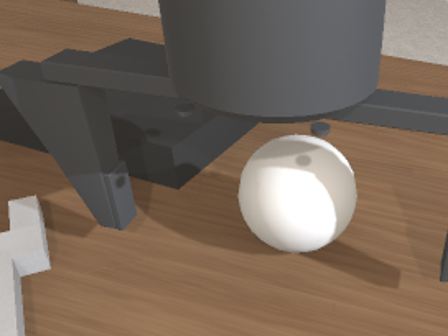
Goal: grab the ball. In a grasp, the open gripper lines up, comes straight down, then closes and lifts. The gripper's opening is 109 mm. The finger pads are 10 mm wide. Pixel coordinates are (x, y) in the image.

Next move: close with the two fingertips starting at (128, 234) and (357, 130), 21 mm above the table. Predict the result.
It slips out as the fingers close.
